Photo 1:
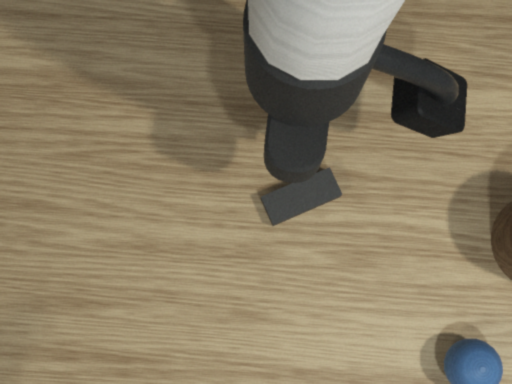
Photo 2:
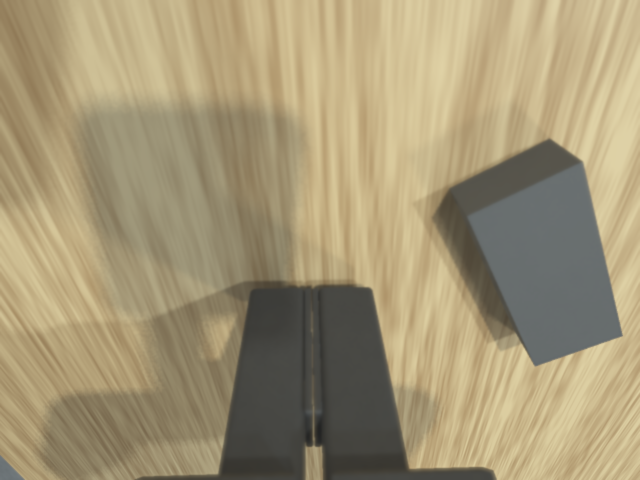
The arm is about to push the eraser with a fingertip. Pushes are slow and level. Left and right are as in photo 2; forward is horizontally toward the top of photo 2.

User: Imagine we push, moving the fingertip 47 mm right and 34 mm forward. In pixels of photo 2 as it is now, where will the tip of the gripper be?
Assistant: [545, 175]

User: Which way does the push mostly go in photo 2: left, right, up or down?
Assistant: right

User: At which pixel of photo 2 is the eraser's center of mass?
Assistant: [541, 266]

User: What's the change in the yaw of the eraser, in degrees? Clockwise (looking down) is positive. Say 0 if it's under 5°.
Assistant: 50
